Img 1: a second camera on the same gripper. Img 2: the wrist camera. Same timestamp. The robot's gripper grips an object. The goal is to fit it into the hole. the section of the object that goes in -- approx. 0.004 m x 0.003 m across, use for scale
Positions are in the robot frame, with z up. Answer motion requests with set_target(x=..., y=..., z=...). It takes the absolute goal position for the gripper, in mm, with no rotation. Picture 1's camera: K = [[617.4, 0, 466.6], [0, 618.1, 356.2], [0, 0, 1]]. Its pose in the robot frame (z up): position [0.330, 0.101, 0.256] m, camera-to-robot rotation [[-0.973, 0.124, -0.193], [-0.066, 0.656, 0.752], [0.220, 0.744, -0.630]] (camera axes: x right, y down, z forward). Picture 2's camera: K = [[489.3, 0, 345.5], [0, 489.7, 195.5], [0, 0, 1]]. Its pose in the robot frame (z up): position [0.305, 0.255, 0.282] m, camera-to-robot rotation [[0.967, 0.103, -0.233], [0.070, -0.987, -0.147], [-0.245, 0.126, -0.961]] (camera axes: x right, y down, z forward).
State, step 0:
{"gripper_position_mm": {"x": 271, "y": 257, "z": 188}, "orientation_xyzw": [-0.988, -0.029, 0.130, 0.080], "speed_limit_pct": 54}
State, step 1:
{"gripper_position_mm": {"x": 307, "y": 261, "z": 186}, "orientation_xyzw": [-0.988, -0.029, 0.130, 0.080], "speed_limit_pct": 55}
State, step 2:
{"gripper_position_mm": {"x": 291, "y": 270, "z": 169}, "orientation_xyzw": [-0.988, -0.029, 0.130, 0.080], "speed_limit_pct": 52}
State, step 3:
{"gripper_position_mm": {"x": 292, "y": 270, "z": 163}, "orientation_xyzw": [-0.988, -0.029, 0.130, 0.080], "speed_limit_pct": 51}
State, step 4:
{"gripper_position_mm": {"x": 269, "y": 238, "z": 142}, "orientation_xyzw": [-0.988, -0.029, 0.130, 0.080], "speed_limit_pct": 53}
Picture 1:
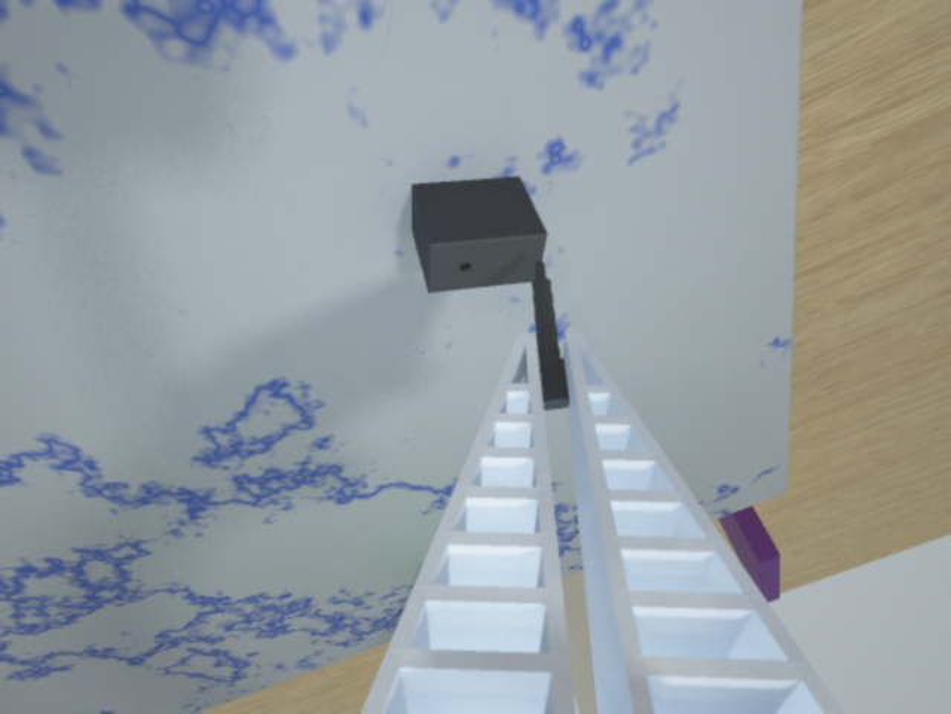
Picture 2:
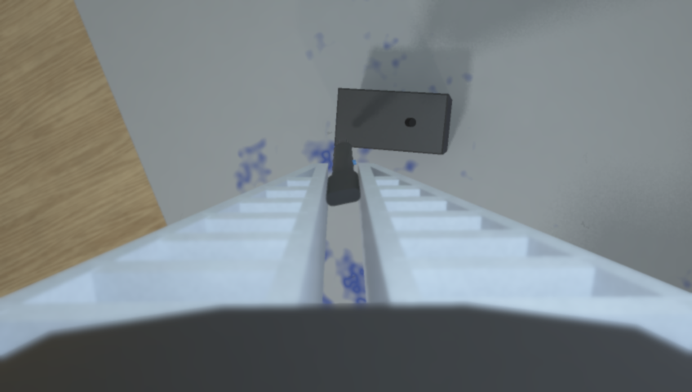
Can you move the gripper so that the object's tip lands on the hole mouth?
set_target(x=294, y=247, z=130)
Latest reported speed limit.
53%
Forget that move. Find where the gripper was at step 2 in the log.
{"x": 291, "y": 270, "z": 169}
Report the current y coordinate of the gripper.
238 mm
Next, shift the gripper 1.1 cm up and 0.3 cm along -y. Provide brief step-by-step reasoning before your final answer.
Now at {"x": 269, "y": 238, "z": 142}
Move by {"x": 0, "y": -3, "z": 11}
x: 269 + 0 = 269
y: 238 - 3 = 235
z: 142 + 11 = 153
So: set_target(x=269, y=235, z=153)
